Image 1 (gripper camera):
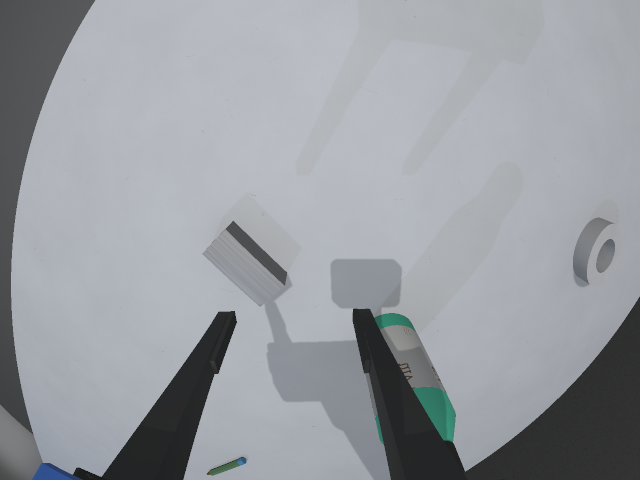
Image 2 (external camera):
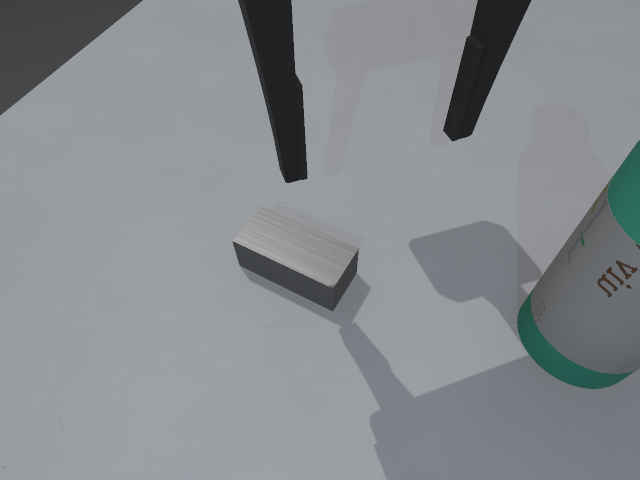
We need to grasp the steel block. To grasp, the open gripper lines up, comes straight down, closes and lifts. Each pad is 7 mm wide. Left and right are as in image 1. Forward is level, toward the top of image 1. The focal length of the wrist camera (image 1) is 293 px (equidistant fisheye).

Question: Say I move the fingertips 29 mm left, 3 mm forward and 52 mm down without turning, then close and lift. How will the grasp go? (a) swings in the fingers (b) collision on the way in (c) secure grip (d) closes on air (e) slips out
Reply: c
